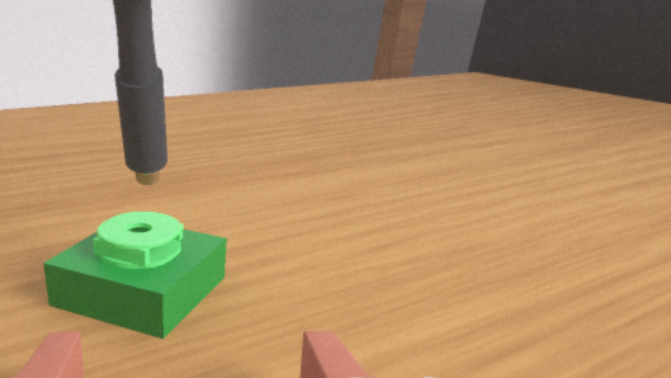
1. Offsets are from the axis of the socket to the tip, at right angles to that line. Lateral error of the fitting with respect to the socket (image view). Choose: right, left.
Right

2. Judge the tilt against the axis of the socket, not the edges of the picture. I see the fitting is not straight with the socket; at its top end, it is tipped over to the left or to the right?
It is tipped to the left.

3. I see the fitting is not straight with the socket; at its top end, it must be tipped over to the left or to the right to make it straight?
It must be tipped to the right.

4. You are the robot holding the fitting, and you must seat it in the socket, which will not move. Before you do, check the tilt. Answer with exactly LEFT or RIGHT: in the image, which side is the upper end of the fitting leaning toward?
LEFT

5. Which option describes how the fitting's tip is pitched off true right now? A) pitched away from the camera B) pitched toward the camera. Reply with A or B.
A

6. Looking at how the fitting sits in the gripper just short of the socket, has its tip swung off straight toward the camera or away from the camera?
Its tip has swung 21.1° away from the camera.

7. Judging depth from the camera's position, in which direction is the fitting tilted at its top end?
Toward the camera's position
